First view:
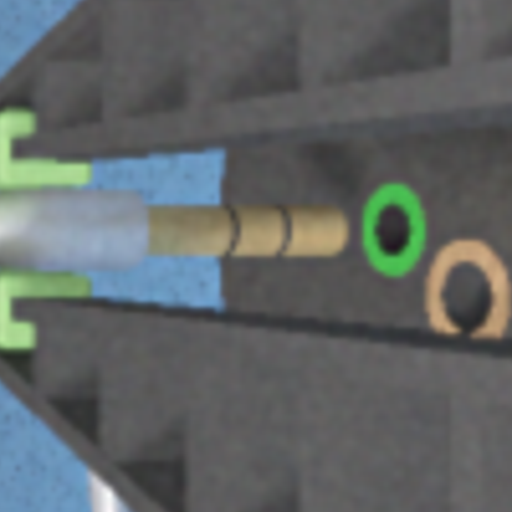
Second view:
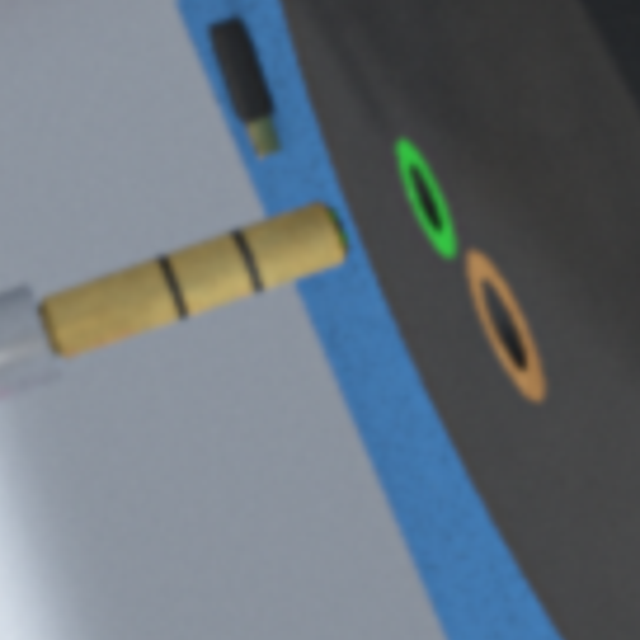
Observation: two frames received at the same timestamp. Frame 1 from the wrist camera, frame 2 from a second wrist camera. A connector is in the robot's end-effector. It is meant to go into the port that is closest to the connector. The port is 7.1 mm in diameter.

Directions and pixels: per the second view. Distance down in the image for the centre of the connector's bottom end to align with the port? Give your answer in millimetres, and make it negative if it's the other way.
0.0
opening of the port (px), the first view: (392, 229)
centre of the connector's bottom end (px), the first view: (336, 230)
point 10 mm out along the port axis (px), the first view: (328, 229)
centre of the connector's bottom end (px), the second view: (340, 228)
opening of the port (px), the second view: (425, 198)
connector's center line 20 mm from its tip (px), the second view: (142, 297)
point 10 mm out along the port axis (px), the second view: (325, 233)
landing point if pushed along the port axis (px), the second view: (425, 198)
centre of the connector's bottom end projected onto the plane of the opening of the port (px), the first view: (391, 230)
